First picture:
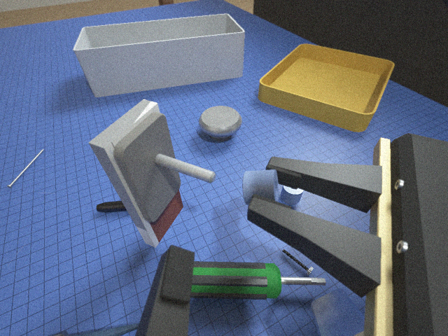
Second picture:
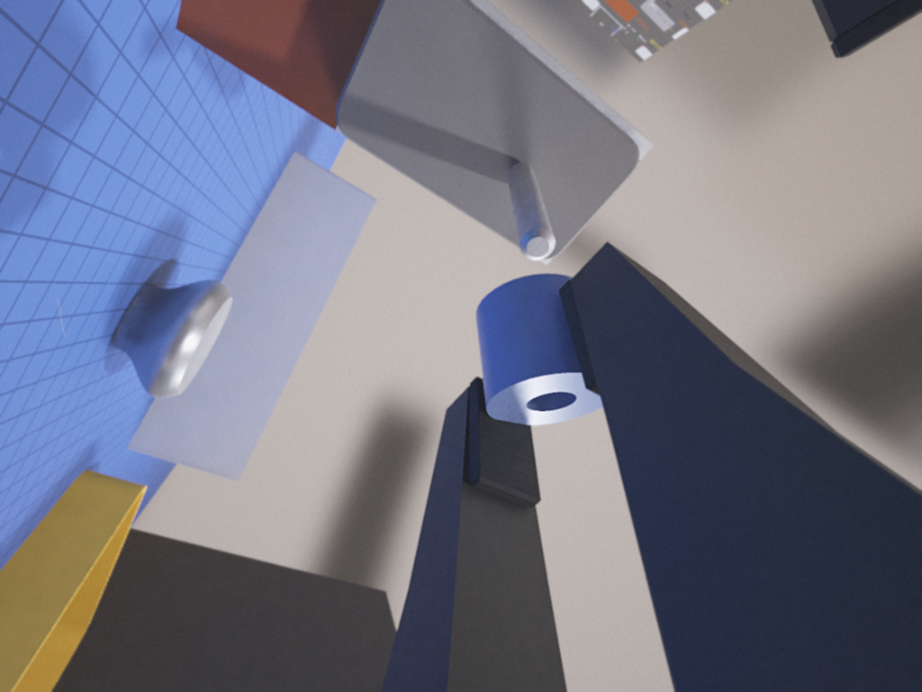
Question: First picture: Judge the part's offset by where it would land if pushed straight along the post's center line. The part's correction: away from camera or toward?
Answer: Toward the camera.
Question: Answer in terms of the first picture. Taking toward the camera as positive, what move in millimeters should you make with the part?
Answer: 3 mm
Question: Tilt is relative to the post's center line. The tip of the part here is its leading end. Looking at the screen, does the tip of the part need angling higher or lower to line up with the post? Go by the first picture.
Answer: Higher
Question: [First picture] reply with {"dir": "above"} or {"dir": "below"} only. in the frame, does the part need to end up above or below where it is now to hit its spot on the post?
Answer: {"dir": "below"}
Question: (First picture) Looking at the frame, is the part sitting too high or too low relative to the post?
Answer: Too high
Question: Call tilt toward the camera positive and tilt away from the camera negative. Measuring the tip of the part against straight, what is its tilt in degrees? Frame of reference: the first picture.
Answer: -5°
